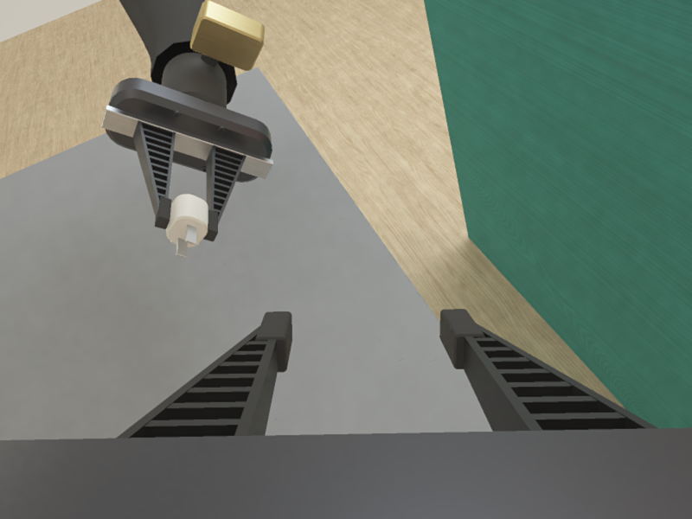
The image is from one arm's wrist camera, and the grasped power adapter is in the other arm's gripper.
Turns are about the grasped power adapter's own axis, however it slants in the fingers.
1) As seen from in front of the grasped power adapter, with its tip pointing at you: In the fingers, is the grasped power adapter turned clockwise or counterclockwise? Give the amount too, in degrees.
Clockwise, 9°
